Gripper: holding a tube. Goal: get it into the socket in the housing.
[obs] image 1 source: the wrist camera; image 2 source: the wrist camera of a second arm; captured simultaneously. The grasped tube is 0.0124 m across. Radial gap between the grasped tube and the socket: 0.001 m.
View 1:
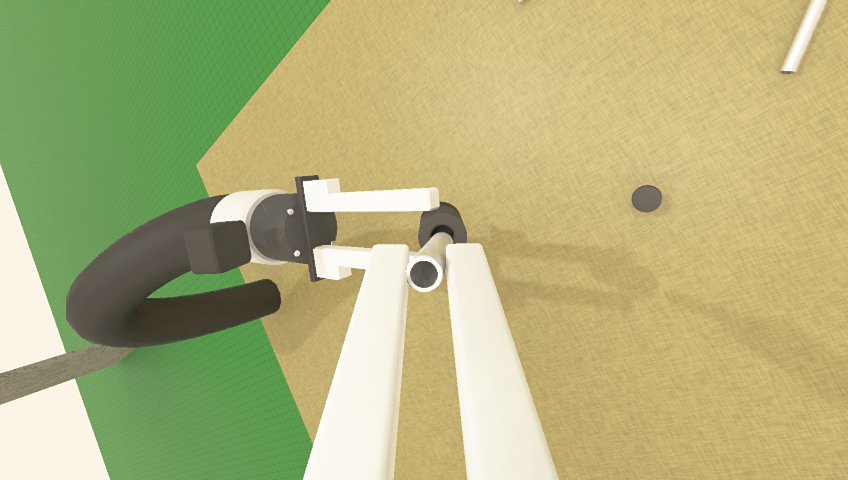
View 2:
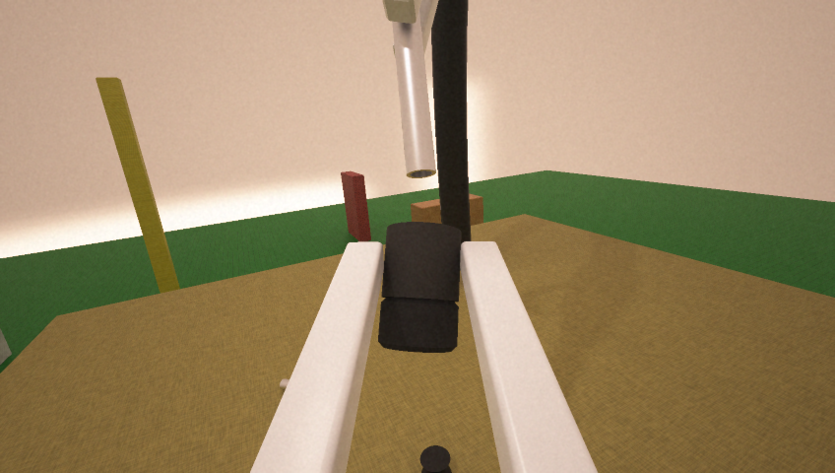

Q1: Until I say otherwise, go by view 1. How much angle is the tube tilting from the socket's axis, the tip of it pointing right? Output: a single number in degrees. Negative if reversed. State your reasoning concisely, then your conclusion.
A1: Tip at [441, 243]
50 mm back along its center line: [433, 258]
If it were straight, that would be at [444, 275]
The difference has a component of 11.8 px left
At about 2.42 px/mm, that's 11.8 / 2.42 = 4.9 mm
Its tail end leans asin(4.9 / 50) = 6° that way, so its tip points right
Final answer: 6
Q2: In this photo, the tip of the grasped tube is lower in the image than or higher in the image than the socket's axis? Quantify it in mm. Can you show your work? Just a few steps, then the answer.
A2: Tip at [441, 243], socket at [442, 237]
Gap along the axis ≈ 23.6 mm
Pushed straight in, it lands at [440, 233]
Its miss has a component of 3.7 px up in the image
Scale that way ≈ 1.6 px/mm
Offset = 3.7 / 1.6 = 2.3 mm
Final answer: Higher, 2.3 mm
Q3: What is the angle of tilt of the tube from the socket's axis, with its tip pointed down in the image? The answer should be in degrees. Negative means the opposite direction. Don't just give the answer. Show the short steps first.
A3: Tip at [441, 243]
50 mm back along its center line: [433, 258]
If it were straight, that would be at [444, 275]
The difference has a component of 16.5 px up in the image
At about 2.3 px/mm, that's 16.5 / 2.3 = 7.2 mm
Its tail end leans asin(7.2 / 50) = 8° that way, so its tip points down in the image
Final answer: 8
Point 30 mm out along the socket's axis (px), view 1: [444, 251]
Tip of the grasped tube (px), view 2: [421, 174]
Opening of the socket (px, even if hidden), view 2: [424, 230]
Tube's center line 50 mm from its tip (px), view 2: [410, 61]
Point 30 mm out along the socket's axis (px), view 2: [428, 160]
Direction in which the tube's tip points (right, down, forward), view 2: [0.09, 0.99, -0.13]
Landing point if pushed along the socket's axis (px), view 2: [417, 229]
